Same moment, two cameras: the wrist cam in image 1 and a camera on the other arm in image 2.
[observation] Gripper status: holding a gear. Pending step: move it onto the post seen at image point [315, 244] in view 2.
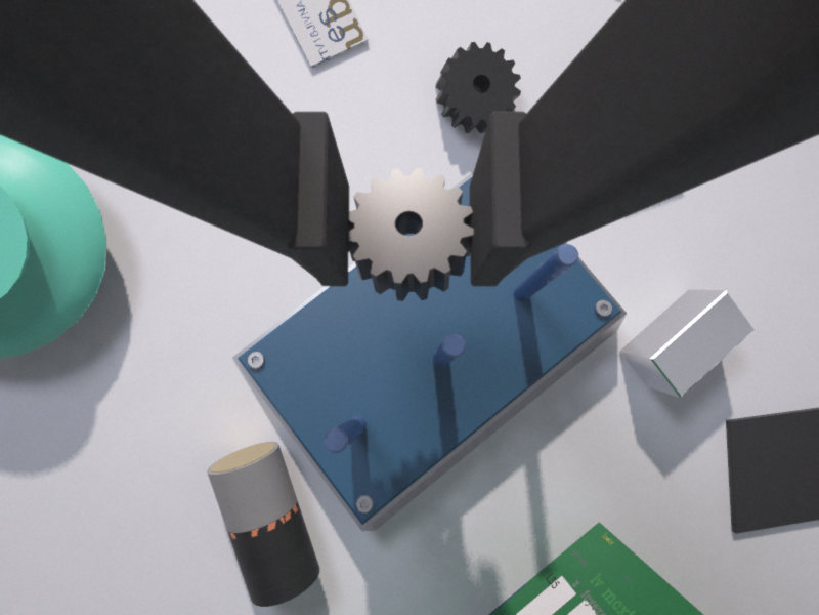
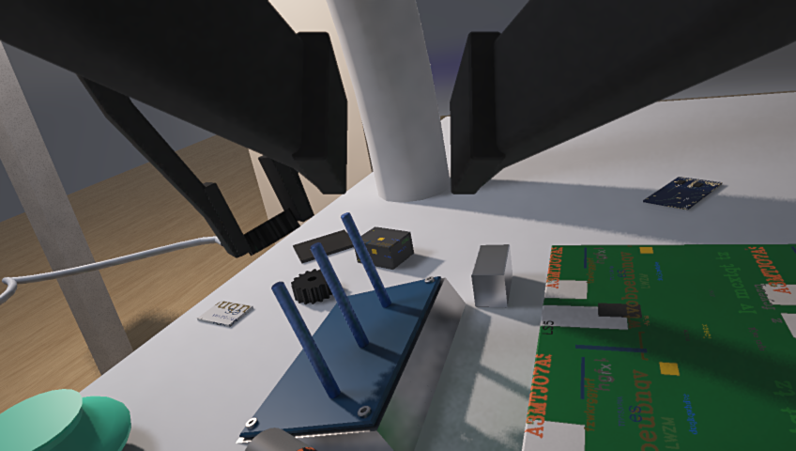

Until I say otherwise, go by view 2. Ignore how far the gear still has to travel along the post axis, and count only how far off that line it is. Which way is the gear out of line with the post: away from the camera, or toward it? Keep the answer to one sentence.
It is out of line away from the camera.

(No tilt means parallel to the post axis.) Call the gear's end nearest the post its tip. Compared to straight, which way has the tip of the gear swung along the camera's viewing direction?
Toward the camera

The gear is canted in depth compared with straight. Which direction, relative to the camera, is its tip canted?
Toward the camera

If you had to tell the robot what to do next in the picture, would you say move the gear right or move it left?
I'd say move it right.

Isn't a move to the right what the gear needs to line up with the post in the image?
Yes

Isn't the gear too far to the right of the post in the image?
No

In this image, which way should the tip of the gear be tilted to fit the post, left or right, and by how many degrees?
Left, 5 degrees
